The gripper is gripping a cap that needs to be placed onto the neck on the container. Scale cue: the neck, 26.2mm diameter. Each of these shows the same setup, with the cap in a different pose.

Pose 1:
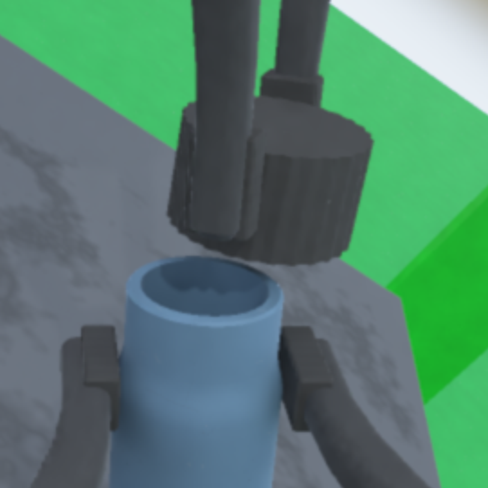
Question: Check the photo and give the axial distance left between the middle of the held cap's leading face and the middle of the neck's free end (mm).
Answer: 6.4 mm

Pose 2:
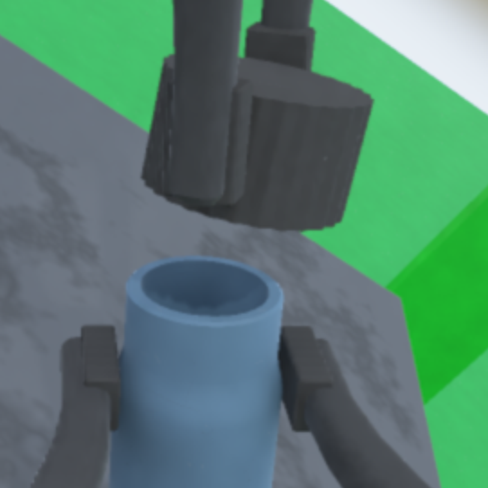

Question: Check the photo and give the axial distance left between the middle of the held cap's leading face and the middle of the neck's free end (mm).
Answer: 18.0 mm

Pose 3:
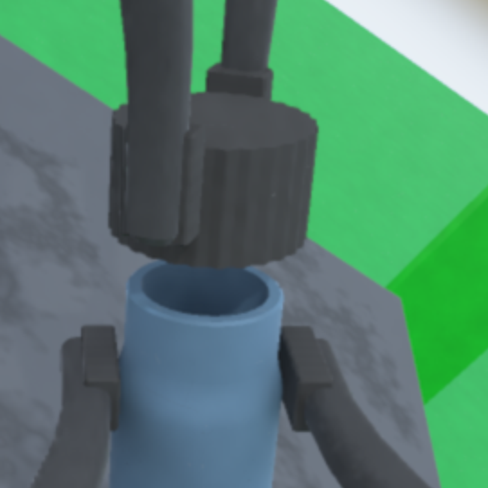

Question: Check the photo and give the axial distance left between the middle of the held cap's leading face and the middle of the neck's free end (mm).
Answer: 10.5 mm

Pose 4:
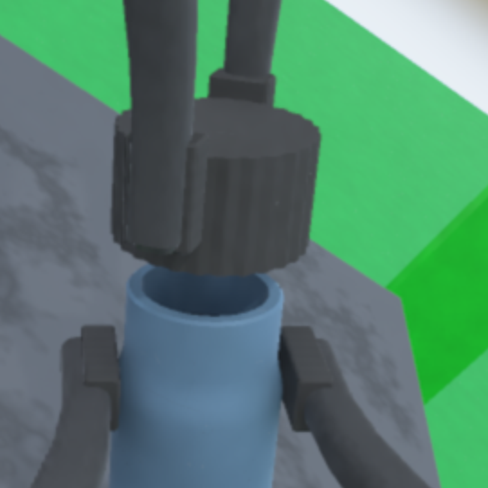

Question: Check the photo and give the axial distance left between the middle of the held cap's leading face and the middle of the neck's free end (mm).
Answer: 9.5 mm

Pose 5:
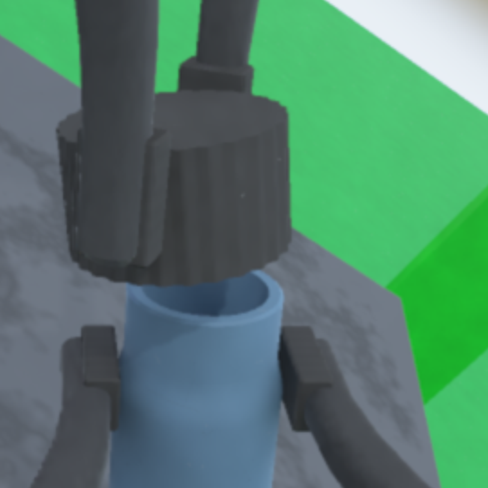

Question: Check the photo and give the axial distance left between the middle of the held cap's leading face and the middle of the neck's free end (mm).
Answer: 15.8 mm

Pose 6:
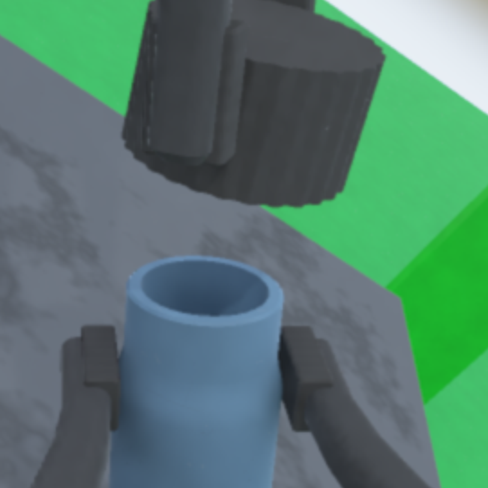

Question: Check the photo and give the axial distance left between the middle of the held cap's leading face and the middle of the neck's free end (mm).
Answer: 29.0 mm

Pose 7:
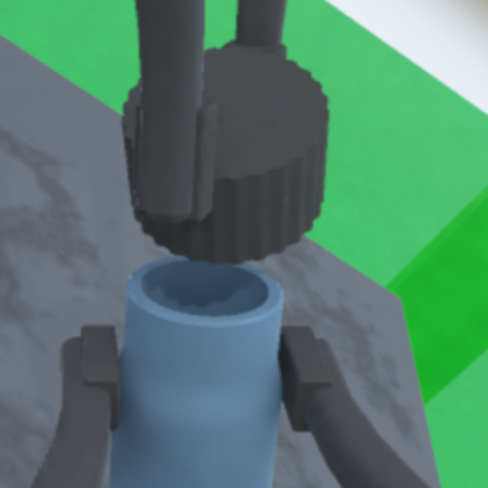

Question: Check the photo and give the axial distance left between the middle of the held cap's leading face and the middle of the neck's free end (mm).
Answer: 13.8 mm

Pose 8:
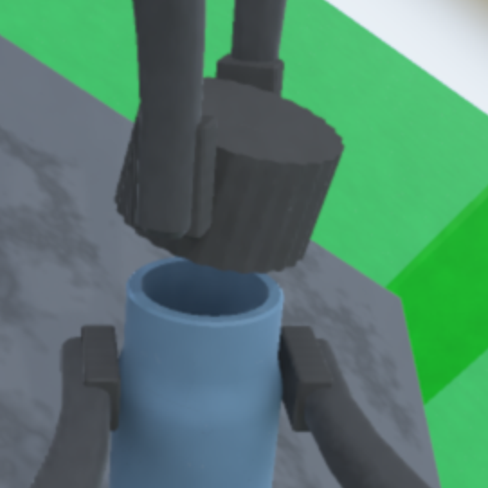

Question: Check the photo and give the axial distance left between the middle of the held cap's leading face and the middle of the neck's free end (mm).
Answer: 11.9 mm
